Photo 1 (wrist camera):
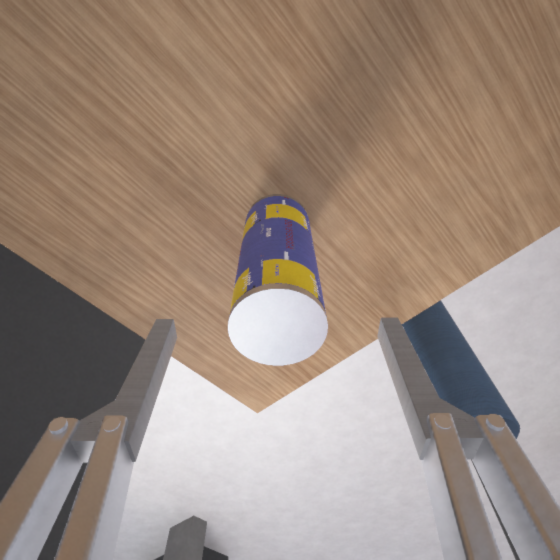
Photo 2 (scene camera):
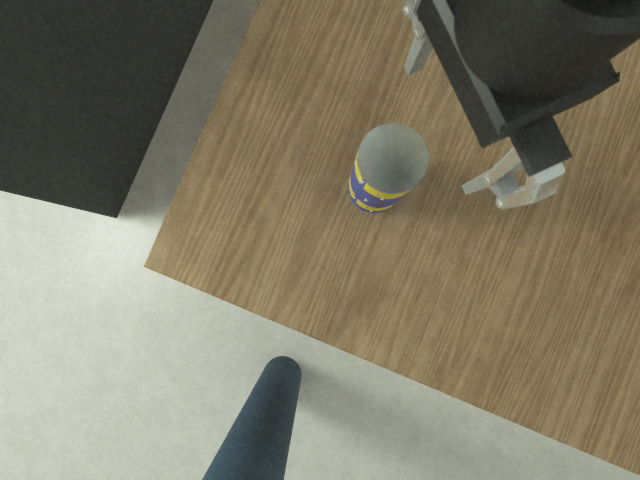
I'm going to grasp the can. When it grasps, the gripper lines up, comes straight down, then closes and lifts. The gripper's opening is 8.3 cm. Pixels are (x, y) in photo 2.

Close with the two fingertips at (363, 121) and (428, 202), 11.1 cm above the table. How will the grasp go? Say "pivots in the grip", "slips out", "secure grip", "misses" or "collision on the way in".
secure grip
